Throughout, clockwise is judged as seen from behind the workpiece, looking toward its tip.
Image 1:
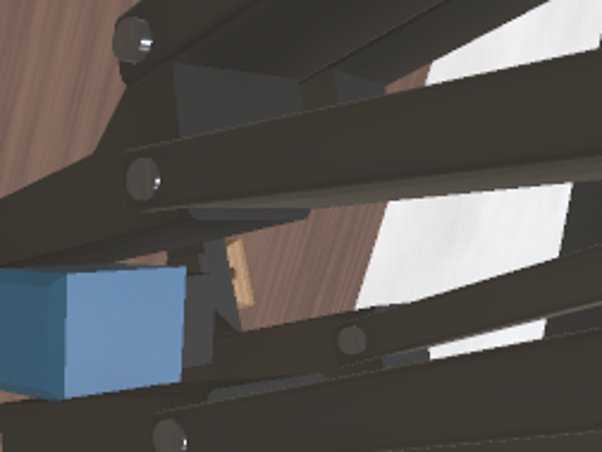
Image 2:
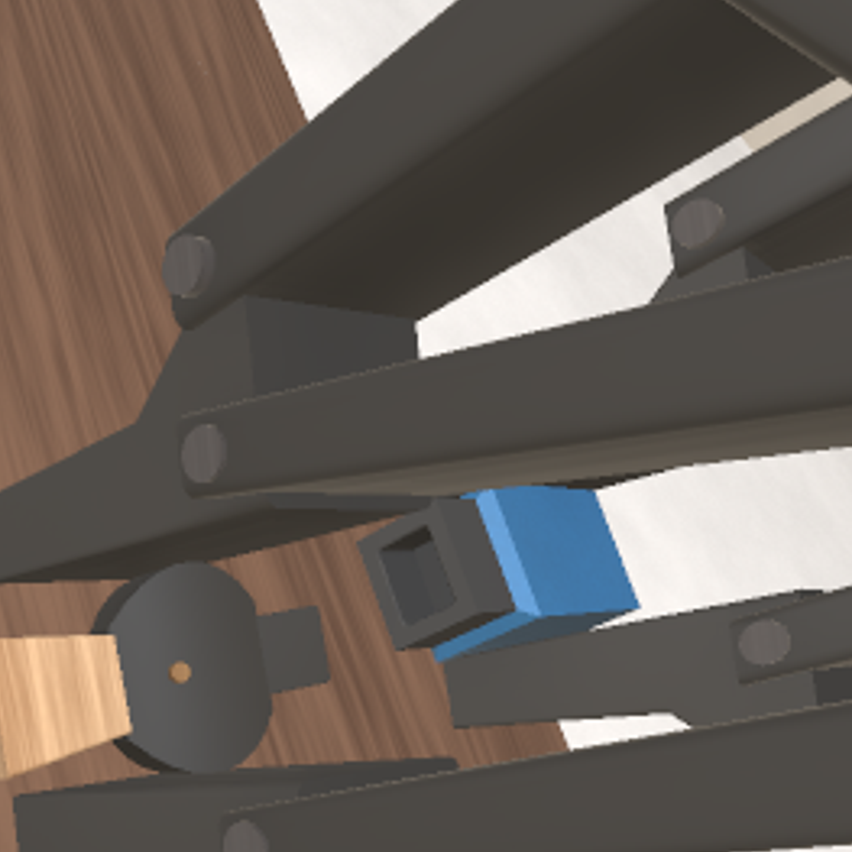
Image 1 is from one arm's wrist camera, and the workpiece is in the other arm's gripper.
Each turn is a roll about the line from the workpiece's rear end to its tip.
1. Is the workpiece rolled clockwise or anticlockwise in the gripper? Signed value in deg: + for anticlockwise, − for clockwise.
-1
